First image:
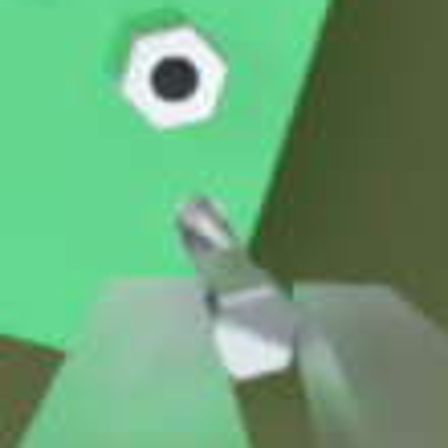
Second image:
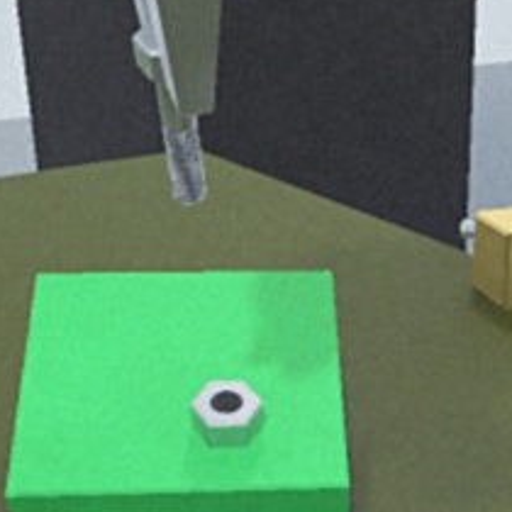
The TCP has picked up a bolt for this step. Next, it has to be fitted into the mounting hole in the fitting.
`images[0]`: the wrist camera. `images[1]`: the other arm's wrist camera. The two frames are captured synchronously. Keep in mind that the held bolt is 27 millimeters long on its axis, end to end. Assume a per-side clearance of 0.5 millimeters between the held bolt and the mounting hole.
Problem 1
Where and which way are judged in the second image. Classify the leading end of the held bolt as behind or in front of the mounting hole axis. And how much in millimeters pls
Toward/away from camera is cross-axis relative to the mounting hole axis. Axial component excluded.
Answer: 0.6 mm in front

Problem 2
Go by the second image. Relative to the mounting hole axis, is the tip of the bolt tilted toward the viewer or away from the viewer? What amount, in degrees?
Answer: 7° away

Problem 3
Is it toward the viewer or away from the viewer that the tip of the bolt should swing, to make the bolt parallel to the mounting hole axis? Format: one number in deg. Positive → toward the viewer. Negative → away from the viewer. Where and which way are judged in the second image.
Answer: 7

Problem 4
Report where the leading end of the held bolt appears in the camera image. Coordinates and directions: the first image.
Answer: (199, 218)

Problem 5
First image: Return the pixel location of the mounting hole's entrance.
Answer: (174, 79)

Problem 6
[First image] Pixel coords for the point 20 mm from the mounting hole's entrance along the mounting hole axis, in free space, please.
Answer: (185, 123)

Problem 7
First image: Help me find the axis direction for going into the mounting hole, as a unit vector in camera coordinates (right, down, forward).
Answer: [0.02, -0.21, 0.98]

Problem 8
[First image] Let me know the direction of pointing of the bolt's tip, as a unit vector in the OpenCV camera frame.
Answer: [-0.08, -0.28, 0.96]

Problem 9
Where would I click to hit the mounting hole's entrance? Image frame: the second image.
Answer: (226, 402)

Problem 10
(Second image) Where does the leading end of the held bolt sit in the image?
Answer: (189, 193)

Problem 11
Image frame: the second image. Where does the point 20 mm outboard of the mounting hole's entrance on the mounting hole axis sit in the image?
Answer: (219, 313)

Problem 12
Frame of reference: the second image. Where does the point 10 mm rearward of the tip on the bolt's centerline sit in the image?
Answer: (181, 139)

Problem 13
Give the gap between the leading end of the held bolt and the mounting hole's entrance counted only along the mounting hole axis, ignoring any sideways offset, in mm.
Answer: 43.5

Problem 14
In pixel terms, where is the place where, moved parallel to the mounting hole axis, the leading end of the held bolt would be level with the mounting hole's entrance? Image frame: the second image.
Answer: (209, 405)

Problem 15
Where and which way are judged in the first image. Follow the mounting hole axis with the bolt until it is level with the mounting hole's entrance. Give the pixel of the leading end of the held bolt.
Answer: (173, 106)
